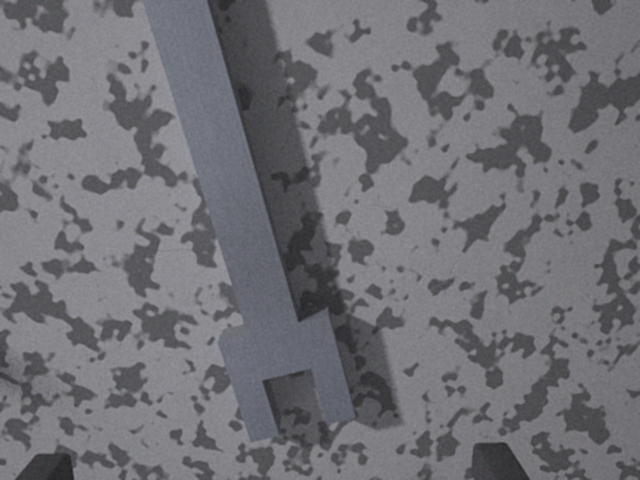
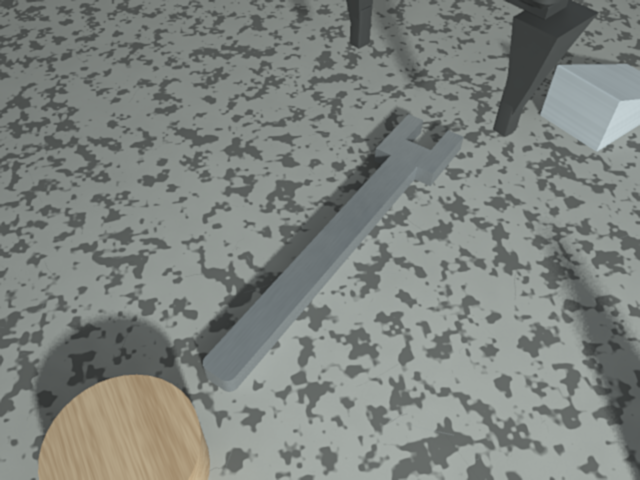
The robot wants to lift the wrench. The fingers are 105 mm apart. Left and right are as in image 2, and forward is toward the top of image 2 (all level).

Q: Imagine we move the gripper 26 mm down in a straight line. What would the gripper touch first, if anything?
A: Nothing
